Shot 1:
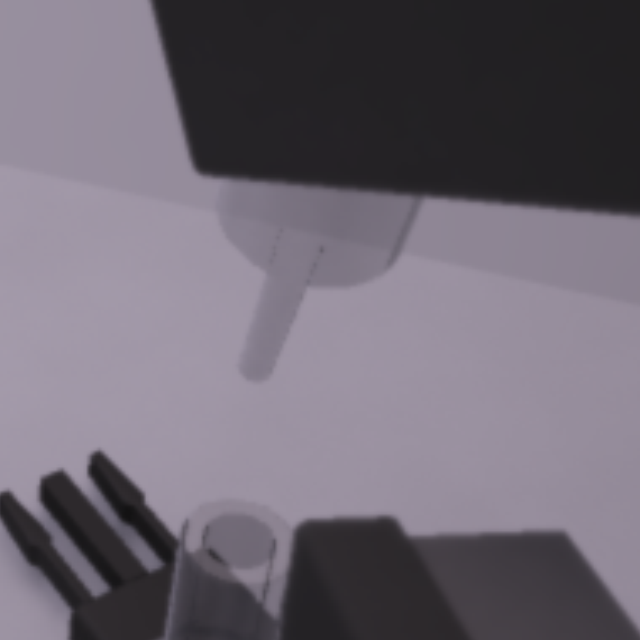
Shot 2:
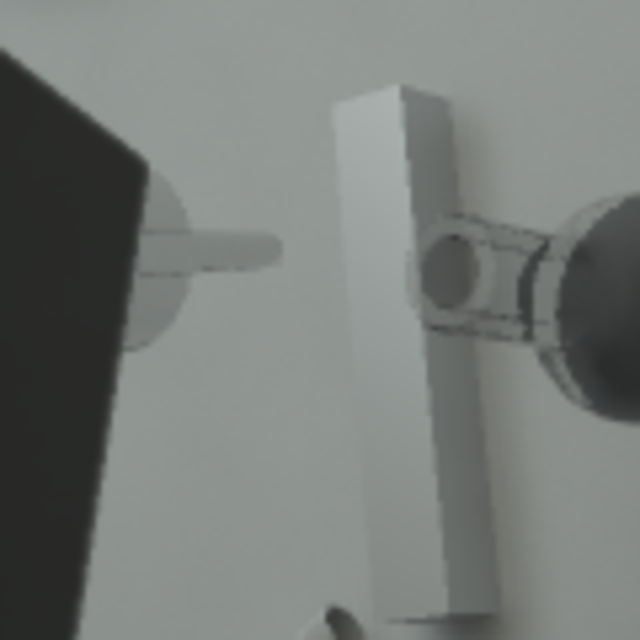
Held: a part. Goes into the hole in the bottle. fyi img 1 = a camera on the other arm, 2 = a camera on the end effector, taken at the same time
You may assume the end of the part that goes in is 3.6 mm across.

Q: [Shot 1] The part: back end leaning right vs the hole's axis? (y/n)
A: Yes
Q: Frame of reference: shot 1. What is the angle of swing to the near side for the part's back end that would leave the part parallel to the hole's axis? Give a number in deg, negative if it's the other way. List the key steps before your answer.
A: Tip at [254, 368]
10 mm back along its center line: [281, 294]
If it were straight, that would be at [270, 282]
The difference has a component of 8.7 px to the near side
At about 8.16 px/mm, that's 8.7 / 8.16 = 1.1 mm
Its back end leans asin(1.1 / 10) = 6° that way, so its tip points to the far side
So: -6
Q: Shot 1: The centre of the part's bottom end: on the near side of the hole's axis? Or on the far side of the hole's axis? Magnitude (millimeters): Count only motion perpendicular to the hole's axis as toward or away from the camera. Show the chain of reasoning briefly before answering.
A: Shot 1: tip at [254, 368], hole at [239, 540]
Shot 2: tip at [269, 250], hole at [449, 272]
Let g be the gap along the axis, d the offset away from shot 1's camera, and s the offset to the right in shot 1
s ≈ -1.4 mm
In shot 1 it looks 14.5 mm out along the axis: 0.65 g + 0.76 d = 14.5
In shot 2 it looks 1.0 mm across the axis (down is positive): -0.98 d + 0.18 s = 1.0
Solving: g = 23.8 mm, d = -1.3 mm
So: Near side, 1.3 mm
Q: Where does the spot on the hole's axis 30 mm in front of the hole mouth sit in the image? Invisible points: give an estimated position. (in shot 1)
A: [282, 308]
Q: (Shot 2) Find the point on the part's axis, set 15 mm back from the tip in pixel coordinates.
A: [156, 254]
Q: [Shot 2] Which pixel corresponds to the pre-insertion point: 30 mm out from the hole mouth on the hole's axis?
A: [237, 231]
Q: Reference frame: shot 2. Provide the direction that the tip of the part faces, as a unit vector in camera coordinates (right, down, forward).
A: [0.56, 0.16, 0.82]
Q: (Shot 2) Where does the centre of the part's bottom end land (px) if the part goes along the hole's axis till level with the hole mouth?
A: [434, 280]
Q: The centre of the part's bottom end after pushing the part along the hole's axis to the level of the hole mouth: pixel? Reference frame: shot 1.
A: [222, 547]
